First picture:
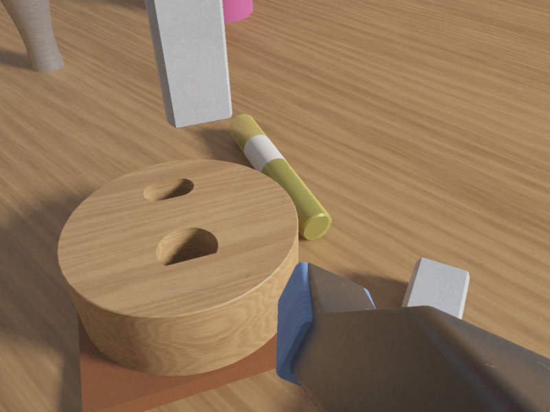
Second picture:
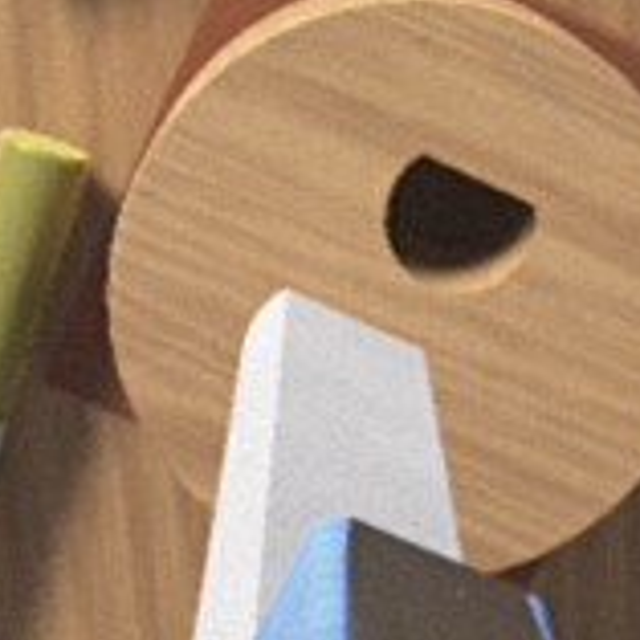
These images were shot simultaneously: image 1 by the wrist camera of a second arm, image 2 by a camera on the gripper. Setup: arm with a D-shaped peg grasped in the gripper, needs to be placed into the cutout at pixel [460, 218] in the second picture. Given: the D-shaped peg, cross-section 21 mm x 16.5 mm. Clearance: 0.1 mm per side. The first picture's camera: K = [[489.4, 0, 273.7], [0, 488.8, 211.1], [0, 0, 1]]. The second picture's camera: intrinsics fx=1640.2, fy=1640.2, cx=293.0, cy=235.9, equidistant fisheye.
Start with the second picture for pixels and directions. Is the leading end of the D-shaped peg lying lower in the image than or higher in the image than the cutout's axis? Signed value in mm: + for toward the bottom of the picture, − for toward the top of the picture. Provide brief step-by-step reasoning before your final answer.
Tip at (333, 363), cutout at (460, 218)
Gap along the axis ≈ 40.7 mm
Pushed straight in, it lands at (332, 274)
Its miss has a component of 56.6 px toward the bottom of the picture
Scale that way ≈ 7.03 px/mm
Offset = 56.6 / 7.03 = 8.1 mm
Answer: 8.1
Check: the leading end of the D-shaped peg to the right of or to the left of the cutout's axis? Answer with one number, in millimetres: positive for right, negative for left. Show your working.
Tip at (333, 363), cutout at (460, 218)
Gap along the axis ≈ 40.7 mm
Pushed straight in, it lands at (332, 274)
Its miss has a component of 127.5 px left
Scale that way ≈ 7.22 px/mm
Offset = 127.5 / 7.22 = 17.7 mm
Answer: -17.7
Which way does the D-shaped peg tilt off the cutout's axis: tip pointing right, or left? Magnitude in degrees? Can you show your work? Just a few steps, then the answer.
Tip at (333, 363)
30 mm back along its center line: (333, 456)
If it were straight, that would be at (333, 457)
The difference has a component of 0.0 px right
At about 10.27 px/mm, that's 0.0 / 10.27 = 0.0 mm
Its back end leans asin(0.0 / 30) = 0° that way
Answer: 0°
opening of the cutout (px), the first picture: (187, 247)
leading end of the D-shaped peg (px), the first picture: (199, 115)
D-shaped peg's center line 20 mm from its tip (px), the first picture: (191, 54)
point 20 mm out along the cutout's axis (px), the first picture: (178, 201)
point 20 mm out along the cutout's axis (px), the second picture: (473, 253)
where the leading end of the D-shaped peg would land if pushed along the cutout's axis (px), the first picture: (213, 214)
